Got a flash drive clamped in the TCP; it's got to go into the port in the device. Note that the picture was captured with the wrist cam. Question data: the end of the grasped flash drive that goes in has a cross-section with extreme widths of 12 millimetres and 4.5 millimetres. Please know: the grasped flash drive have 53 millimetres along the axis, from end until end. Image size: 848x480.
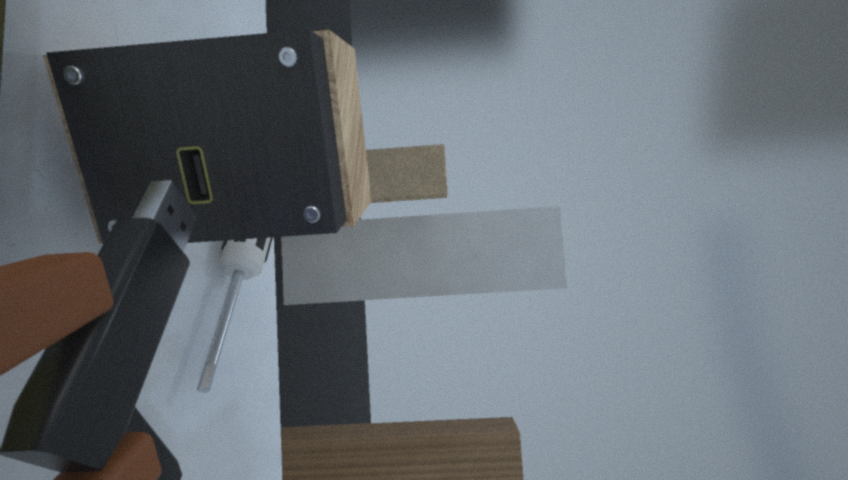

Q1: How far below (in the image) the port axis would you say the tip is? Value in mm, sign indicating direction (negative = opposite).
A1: 3.9

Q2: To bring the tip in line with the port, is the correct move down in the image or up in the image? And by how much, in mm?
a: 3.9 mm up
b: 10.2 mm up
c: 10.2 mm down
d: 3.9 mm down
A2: a

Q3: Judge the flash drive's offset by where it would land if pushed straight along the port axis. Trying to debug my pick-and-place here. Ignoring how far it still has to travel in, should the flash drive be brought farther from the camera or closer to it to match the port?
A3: Farther

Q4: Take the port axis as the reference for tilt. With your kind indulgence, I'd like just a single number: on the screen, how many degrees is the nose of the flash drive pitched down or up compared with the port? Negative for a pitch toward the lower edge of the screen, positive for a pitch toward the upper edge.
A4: +34°

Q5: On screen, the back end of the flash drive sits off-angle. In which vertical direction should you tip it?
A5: Up
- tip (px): (175, 199)
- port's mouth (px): (194, 175)
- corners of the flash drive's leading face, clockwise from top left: (150, 180), (171, 179), (198, 217), (179, 218)
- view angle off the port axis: 30°

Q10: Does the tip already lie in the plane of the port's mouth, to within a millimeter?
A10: no
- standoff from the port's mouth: 12.9 mm
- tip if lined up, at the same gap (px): (164, 184)
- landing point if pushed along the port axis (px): (204, 189)
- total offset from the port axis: 4.0 mm
